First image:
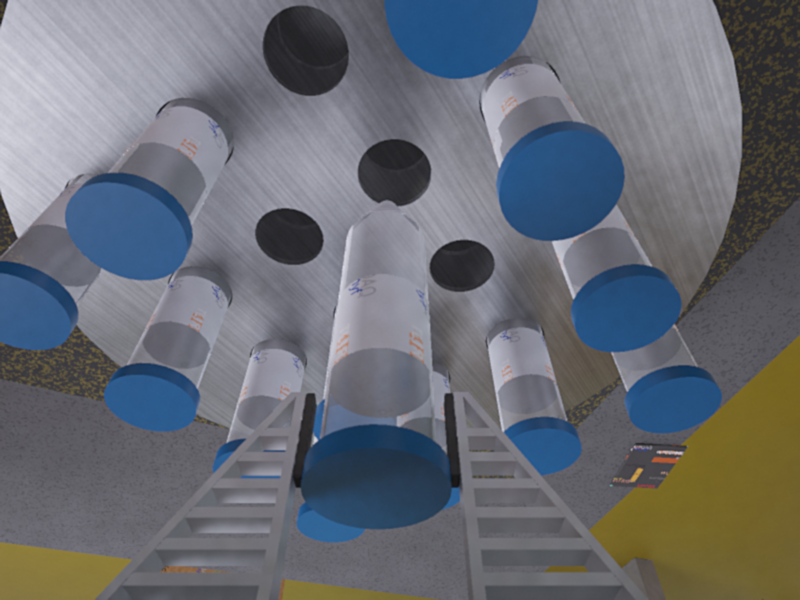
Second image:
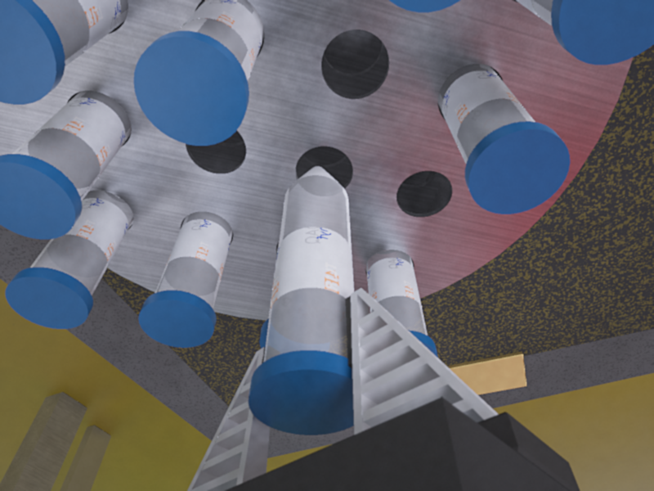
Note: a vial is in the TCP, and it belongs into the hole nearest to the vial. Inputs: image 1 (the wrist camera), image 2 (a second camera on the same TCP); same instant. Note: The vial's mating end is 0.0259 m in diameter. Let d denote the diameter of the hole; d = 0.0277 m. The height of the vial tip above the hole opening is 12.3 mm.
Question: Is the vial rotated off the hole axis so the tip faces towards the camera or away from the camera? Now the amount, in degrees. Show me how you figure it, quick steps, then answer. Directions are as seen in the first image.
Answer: If it were straight, the vial would be seen about 31° from end-on
It's seen about 31° from end-on
Its rear end leans 31 - 31 = 0°
So: 0 deg
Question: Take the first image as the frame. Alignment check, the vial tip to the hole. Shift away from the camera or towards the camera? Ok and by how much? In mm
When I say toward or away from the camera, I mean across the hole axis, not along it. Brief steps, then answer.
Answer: The first image: tip at (387, 208), hole at (394, 174)
The second image: tip at (317, 172), hole at (324, 172)
Let g be the gap along the axis, d the offset away from the first image's camera, and s the offset to the right in the first image
s ≈ -2.4 mm
In the first image it looks 12.1 mm out along the axis: 0.46 g + 0.89 d + 0.01 s = 12.1
In the second image it looks 0.3 mm out along the axis: 0.51 g - 0.65 d + 0.56 s = 0.3
Solving: g = 12.4 mm, d = 7.2 mm
So: 7.2 mm towards
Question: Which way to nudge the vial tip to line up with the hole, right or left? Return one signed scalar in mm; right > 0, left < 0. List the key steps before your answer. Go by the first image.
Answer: Tip at (387, 208), hole at (394, 174)
Gap along the axis ≈ 12.3 mm
Pushed straight in, it lands at (387, 191)
Its miss has a component of 6.3 px left
Scale that way ≈ 2.66 px/mm
Offset = 6.3 / 2.66 = 2.4 mm
So: 2.4
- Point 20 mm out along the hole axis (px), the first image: (394, 201)
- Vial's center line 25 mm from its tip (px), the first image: (385, 247)
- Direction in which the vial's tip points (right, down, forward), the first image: [0.00, -0.65, 0.76]
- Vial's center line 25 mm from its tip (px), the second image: (316, 205)
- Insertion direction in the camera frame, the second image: [0.00, -0.65, 0.76]
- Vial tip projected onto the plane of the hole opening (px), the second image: (317, 159)
